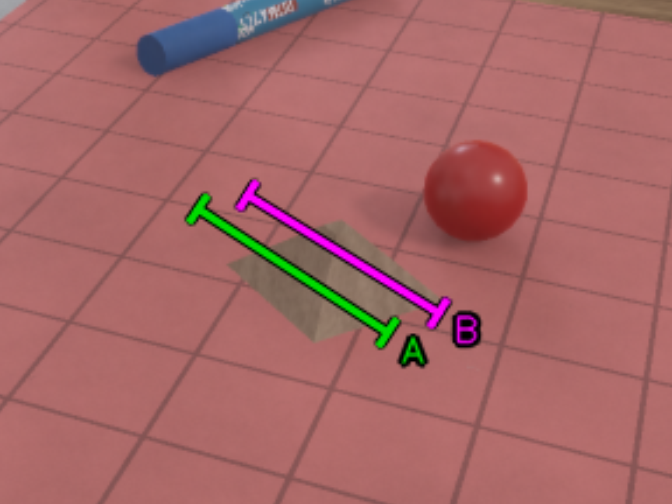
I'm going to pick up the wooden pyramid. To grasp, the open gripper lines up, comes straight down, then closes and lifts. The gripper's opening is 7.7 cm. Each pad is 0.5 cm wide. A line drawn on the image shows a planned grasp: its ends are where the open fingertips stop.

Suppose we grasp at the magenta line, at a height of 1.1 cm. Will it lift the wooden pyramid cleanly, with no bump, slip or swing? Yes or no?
No
